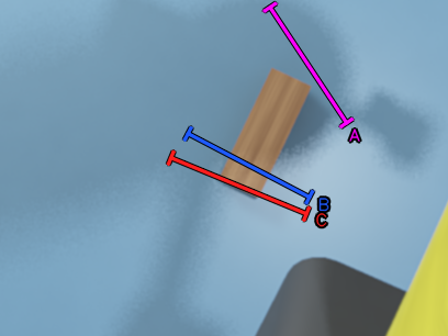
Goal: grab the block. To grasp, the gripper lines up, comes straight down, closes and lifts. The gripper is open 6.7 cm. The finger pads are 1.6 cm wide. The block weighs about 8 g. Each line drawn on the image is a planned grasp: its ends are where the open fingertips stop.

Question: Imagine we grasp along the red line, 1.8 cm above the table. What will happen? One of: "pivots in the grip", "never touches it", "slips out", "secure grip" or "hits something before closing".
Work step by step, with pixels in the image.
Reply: Open fingertips: (171, 157) and (306, 213)
Way in: clear.
Between the pads: nothing. They close 0.7 cm short of it.
Answer: never touches it
